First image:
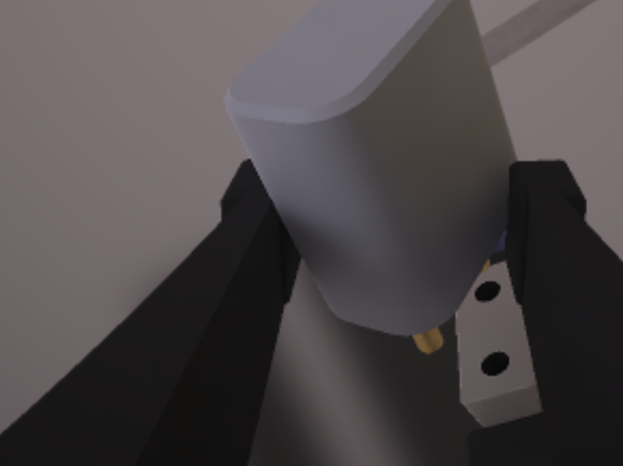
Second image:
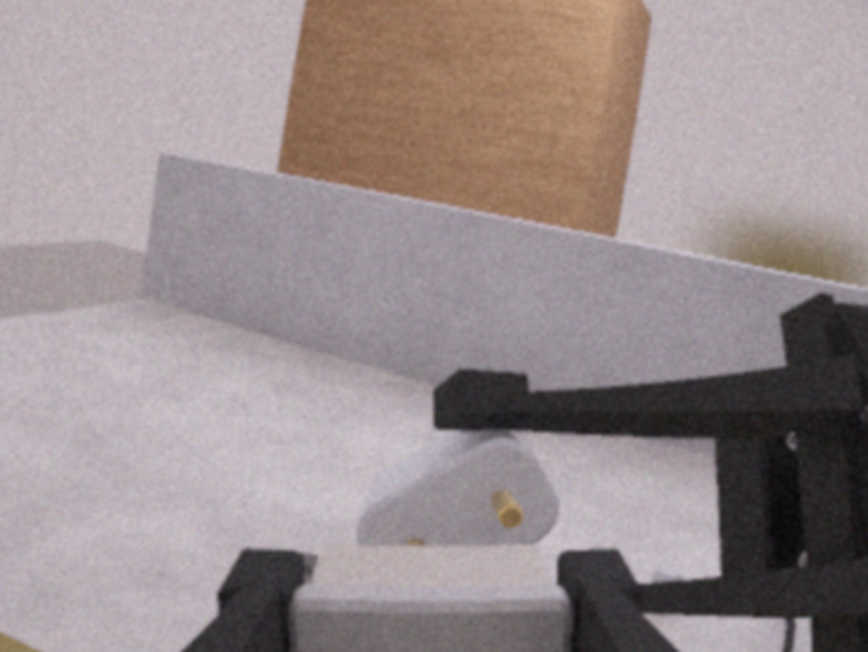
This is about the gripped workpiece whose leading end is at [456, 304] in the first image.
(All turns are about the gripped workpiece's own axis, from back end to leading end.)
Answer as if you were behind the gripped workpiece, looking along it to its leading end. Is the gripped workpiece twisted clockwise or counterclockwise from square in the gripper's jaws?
Clockwise

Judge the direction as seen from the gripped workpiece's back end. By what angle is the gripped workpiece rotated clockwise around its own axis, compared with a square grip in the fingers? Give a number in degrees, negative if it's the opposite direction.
29.8

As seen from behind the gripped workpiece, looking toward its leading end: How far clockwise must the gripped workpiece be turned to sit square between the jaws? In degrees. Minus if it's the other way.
-29.8
